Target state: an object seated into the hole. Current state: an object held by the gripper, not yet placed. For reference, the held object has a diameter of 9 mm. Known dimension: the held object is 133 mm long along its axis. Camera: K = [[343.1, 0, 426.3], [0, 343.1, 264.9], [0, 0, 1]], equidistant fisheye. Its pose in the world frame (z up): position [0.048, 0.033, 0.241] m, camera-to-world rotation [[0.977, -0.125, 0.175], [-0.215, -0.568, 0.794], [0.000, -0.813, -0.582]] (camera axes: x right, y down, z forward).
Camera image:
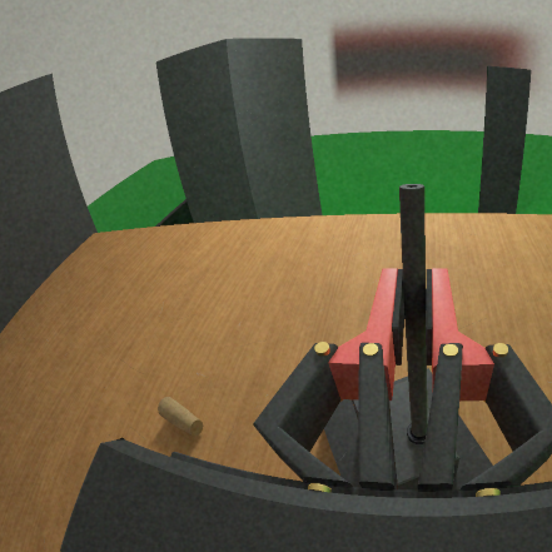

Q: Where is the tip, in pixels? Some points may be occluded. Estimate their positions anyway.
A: [419, 430]
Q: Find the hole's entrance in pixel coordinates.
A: [419, 431]
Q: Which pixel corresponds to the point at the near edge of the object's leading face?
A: [419, 436]
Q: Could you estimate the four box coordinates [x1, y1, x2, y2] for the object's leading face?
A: [411, 424, 427, 436]
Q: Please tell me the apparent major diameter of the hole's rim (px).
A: 18 px
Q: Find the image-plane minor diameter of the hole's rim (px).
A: 15 px
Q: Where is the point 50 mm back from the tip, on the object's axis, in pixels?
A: [417, 366]
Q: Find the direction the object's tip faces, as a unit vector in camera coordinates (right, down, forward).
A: [0.01, 0.90, 0.44]
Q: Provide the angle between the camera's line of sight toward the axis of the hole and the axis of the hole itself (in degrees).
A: 27 degrees
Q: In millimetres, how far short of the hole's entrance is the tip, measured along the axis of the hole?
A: 3.3 mm
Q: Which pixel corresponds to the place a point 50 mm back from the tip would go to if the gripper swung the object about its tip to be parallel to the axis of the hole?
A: [417, 380]
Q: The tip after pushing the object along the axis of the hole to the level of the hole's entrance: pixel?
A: [419, 433]
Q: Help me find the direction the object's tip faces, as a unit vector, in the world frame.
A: [-0.03, -0.17, -0.99]
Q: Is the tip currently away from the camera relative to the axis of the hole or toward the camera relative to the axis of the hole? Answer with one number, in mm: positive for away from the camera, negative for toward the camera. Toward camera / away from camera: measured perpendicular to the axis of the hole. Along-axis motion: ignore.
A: -1.3
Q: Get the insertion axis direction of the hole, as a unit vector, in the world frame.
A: [0.00, 0.00, -1.00]
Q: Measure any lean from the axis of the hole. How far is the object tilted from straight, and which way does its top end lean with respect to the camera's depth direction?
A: 10 degrees, top end away from the camera
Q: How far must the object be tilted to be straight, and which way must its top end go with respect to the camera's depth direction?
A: 10 degrees, top end toward the camera
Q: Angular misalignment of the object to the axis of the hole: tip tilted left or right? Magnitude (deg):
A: 0 degrees
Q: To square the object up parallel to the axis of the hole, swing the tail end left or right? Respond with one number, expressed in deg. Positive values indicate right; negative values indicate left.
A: 0
